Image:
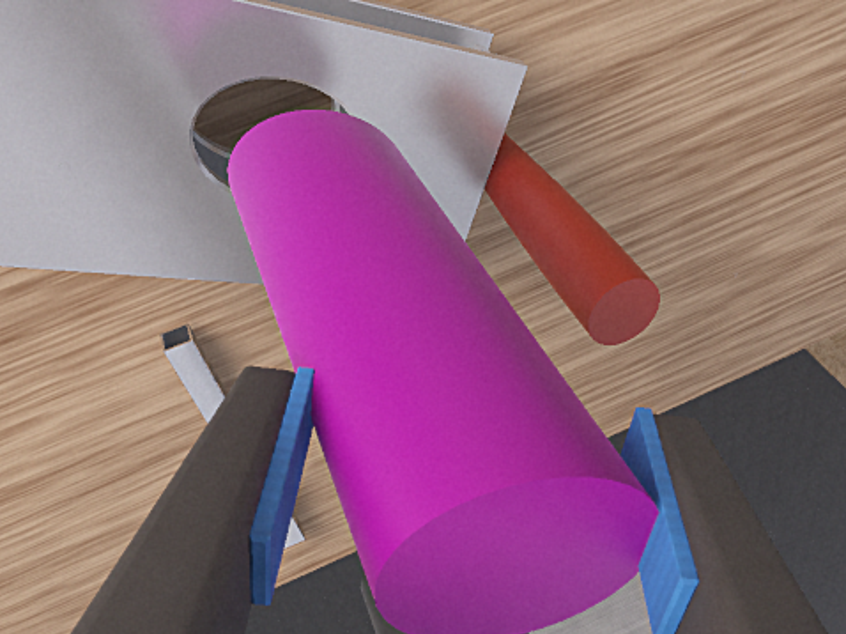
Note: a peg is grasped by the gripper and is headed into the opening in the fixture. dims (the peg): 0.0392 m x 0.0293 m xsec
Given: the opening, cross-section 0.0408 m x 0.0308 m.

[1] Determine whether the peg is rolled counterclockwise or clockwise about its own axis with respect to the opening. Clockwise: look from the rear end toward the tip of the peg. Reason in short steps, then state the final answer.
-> Across its tip, its midline runs from (229, 167) to (404, 186)
Matched to the opening, that would run from (229, 163) to (403, 190)
So it's rolled about 3° counterclockwise
Answer: Counterclockwise
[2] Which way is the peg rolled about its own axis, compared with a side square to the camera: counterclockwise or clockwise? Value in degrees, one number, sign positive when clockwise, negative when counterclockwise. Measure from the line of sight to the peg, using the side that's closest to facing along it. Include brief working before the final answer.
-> Across its tip, its midline runs from (229, 167) to (404, 186)
Square to the camera, that would run from (241, 219) to (399, 136)
So it's rolled about 35° clockwise
Answer: 35
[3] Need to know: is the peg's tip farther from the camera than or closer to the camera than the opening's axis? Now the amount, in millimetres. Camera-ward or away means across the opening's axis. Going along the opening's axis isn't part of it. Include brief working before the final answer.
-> Tip at (320, 177), opening at (280, 144)
Gap along the axis ≈ 29.8 mm
Pushed straight in, it lands at (288, 118)
Its miss has a component of 19.9 px closer to the camera
Scale that way ≈ 3.97 px/mm
Offset = 19.9 / 3.97 = 5.0 mm
Answer: Closer, 5.0 mm
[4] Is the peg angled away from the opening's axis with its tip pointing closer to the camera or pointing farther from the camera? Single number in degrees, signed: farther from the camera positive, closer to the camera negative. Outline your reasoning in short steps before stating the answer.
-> If it were straight, the peg would be seen about 31° from end-on
It's seen about 27° from end-on
Its rear end leans 31 - 27 = 4° closer to the camera, so its tip points farther from the camera
Answer: 4
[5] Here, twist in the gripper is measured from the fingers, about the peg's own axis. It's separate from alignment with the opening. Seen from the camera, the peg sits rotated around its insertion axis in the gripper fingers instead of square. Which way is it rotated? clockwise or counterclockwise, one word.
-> clockwise
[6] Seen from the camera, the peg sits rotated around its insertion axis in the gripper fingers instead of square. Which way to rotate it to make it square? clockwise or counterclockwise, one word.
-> counterclockwise
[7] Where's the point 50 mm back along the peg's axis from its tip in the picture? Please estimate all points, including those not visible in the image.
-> (384, 298)
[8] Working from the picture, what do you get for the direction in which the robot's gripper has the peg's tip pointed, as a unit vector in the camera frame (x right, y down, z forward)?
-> [-0.35, -0.63, 0.70]
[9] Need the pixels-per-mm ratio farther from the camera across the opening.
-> 3.9
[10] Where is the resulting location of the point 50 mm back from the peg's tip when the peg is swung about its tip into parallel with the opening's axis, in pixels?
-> (392, 311)
